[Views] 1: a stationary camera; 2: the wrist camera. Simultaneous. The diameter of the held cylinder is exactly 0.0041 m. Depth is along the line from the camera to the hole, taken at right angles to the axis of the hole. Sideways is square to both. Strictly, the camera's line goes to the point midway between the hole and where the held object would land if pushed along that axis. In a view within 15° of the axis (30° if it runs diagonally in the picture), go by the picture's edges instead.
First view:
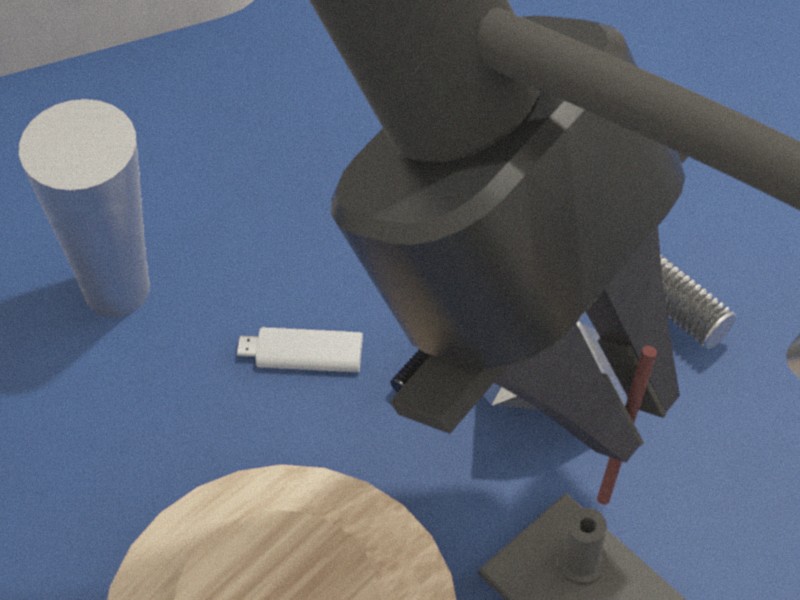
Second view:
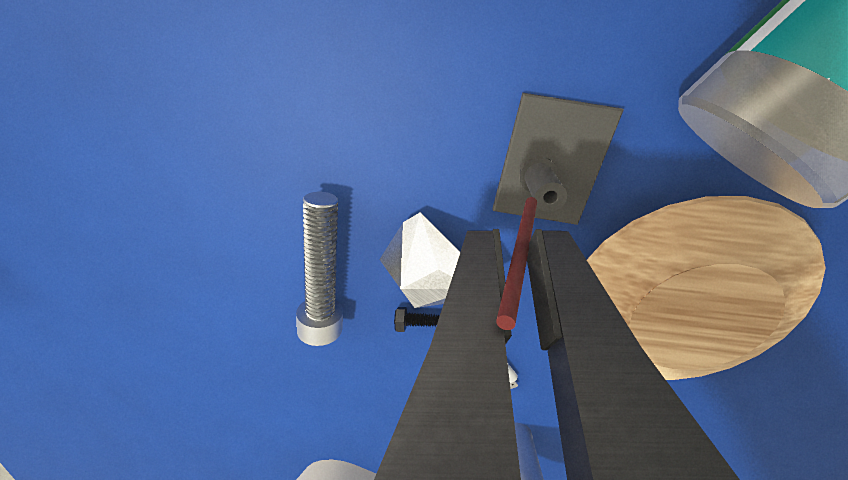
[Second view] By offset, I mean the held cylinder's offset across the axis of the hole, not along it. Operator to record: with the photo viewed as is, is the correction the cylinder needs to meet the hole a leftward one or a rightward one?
Rightward

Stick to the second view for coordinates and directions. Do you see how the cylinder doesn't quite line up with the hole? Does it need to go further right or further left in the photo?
It needs to go further right.

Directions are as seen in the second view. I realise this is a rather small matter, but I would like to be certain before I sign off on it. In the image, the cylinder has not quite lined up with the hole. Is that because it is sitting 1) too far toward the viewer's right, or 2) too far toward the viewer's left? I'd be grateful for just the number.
2

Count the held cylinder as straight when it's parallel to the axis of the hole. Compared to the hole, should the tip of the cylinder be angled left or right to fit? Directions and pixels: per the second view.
Left.

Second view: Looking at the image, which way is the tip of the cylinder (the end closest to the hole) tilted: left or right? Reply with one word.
right

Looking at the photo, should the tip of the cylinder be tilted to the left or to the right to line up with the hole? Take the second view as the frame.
To the left.
